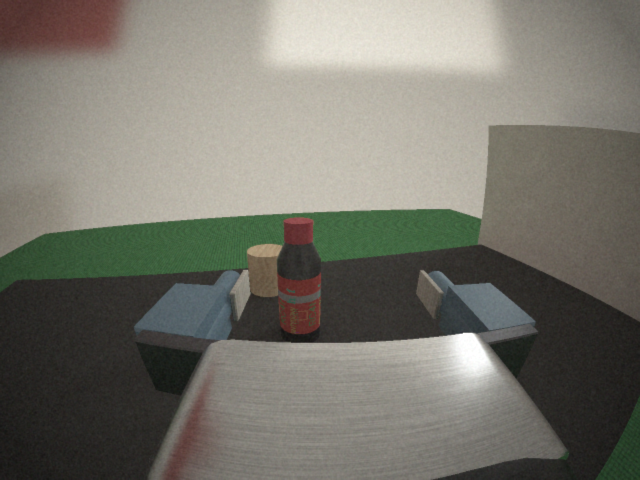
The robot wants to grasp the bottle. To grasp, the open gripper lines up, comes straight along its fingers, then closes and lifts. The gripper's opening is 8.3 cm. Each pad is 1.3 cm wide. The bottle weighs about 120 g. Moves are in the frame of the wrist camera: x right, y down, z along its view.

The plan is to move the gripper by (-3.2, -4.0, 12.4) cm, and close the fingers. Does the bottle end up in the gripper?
Yes.

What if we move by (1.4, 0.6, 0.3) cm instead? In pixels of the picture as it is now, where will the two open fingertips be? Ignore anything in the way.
(279, 293) and (440, 291)

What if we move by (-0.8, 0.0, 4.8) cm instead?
(256, 270) and (381, 271)

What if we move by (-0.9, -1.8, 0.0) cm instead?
(231, 244) and (401, 245)

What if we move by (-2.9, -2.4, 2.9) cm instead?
(216, 233) and (354, 234)

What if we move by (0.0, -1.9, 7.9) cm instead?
(275, 242) and (382, 243)

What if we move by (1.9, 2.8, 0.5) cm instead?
(290, 333) and (442, 328)

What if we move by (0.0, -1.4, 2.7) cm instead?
(261, 250) and (402, 251)

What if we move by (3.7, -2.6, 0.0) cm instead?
(325, 227) and (478, 230)
